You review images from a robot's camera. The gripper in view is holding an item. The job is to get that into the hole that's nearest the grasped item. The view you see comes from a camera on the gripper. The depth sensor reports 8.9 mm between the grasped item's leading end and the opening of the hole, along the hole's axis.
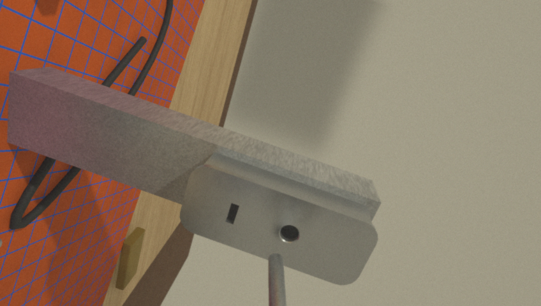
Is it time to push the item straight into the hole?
Not yet. Swing the item's rear end 8 deg left, pivoting on its leading end. Move the item 4.0 mm right and 6.0 mm toward the camera. Then guide it straight in.

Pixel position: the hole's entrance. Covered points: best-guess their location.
(289, 234)

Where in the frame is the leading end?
(275, 258)

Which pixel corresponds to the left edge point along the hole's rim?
(280, 232)

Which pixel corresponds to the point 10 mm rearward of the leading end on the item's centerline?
(276, 277)

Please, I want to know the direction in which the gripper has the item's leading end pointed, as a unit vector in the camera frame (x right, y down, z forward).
[-0.01, -0.36, 0.93]

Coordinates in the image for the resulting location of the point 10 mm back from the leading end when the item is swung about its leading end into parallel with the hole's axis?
(272, 275)

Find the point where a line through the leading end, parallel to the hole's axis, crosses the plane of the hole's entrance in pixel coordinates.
(278, 244)
